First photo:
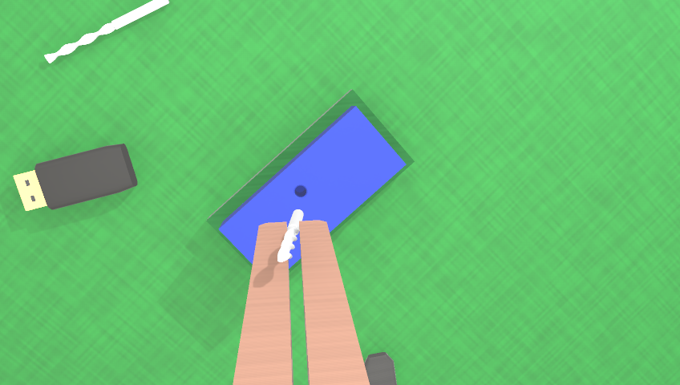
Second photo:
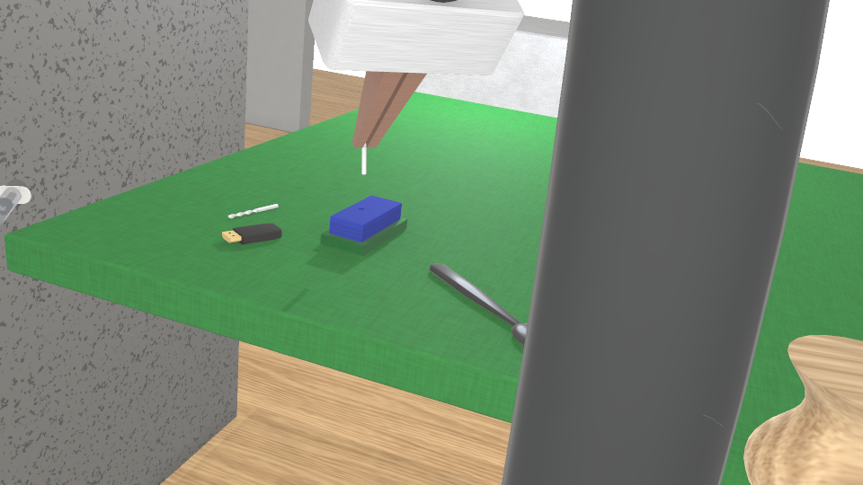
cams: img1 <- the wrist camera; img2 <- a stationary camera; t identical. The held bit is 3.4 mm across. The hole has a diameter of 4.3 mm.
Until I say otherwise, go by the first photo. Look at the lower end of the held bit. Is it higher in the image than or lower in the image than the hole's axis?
lower
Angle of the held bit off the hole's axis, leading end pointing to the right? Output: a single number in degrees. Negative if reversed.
5
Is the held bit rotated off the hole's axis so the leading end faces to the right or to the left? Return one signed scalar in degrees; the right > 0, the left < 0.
5
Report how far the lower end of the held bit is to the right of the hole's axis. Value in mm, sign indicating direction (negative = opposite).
-1.4
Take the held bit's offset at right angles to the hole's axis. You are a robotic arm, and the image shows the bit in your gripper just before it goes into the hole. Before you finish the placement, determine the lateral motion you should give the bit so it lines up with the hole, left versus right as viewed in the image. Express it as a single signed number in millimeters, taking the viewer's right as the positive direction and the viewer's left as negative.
+1.4 mm
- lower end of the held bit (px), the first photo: [298, 214]
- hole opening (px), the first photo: [300, 191]
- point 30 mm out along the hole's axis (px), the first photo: [302, 206]
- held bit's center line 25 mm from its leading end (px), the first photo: [292, 232]
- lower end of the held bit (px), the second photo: [363, 174]
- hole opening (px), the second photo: [361, 208]
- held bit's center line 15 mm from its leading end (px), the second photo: [364, 155]
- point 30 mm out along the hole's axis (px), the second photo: [364, 172]
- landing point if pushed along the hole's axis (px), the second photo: [360, 209]
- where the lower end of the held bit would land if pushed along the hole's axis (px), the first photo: [296, 198]
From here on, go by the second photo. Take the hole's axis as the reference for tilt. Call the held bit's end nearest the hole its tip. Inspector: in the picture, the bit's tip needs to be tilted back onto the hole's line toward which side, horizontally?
Left
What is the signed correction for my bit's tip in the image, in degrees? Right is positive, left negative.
-4°
